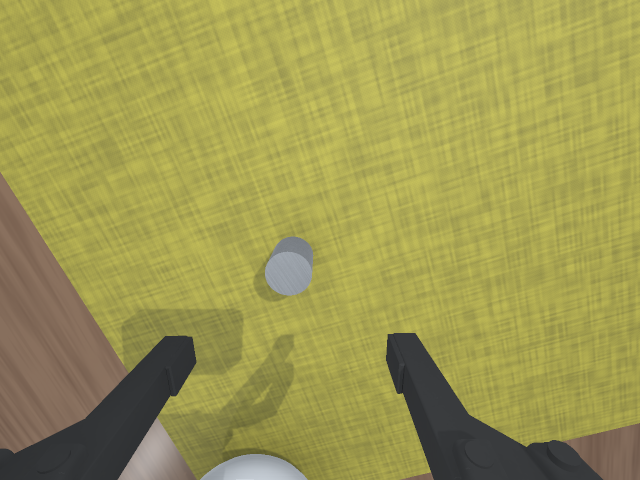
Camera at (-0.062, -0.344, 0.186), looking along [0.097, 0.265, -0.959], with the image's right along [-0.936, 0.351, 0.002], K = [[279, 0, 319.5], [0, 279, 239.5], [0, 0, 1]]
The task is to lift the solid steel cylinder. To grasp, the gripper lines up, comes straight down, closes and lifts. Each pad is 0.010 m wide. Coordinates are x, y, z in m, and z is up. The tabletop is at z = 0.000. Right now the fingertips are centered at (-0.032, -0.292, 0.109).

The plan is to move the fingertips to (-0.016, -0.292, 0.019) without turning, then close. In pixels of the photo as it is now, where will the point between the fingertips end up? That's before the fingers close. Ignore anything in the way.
(281, 263)

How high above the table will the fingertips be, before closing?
0.019 m

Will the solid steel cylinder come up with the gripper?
Yes.

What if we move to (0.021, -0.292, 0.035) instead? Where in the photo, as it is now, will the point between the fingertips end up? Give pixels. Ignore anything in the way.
(219, 293)

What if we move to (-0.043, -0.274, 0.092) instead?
(336, 347)

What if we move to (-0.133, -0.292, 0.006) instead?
(451, 196)
